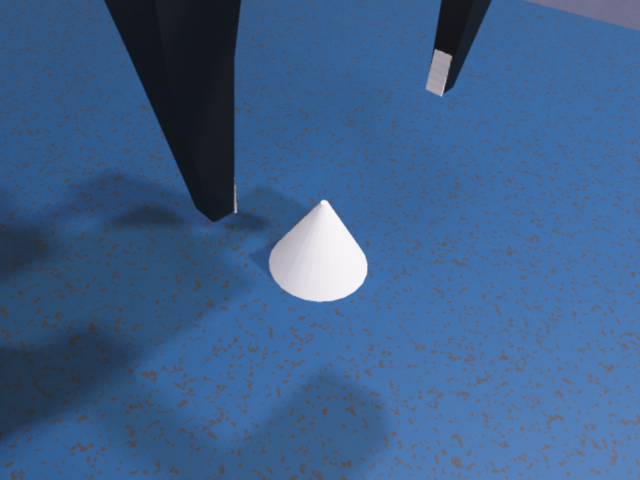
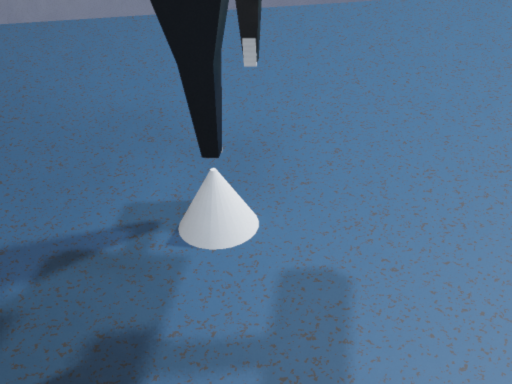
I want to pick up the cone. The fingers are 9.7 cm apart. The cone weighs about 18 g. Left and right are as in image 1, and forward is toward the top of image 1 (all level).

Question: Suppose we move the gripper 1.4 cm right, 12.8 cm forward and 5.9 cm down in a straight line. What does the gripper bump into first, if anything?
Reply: Nothing
